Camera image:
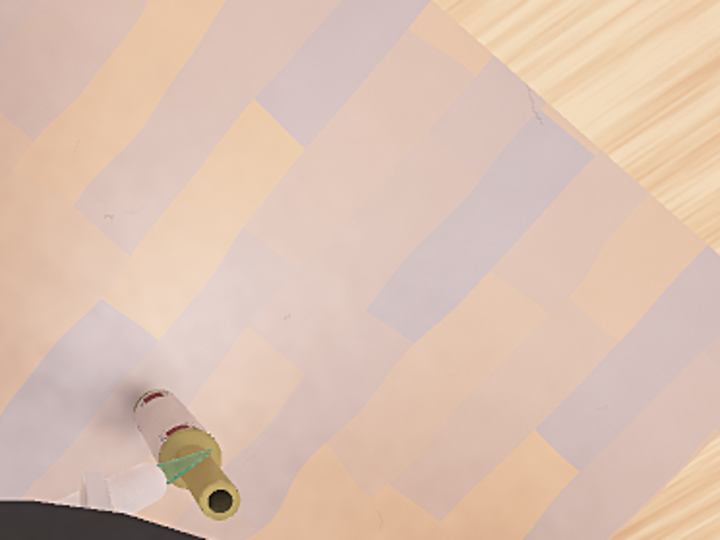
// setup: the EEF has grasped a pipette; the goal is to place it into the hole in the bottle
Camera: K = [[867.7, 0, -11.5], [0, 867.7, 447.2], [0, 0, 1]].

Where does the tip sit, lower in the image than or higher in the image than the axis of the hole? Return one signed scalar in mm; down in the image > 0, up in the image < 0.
-13.4
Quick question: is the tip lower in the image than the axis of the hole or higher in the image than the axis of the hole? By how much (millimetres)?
13.4 mm higher
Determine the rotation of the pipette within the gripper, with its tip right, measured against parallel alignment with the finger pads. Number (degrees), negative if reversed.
29
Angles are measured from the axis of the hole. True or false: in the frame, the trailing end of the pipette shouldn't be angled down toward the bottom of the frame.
False
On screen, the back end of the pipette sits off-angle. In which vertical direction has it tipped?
Up
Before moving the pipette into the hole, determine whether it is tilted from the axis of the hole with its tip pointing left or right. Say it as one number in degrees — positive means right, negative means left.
29
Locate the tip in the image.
(210, 451)
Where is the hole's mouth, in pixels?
(220, 501)
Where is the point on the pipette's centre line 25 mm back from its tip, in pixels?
(175, 468)
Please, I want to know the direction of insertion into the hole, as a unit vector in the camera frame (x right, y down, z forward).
[0.06, -0.23, 0.97]
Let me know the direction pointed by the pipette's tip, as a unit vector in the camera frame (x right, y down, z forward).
[0.54, -0.16, 0.83]
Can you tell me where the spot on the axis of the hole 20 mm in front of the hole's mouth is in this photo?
(237, 525)
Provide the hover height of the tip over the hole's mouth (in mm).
0.4
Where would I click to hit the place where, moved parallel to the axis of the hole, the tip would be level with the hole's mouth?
(210, 450)
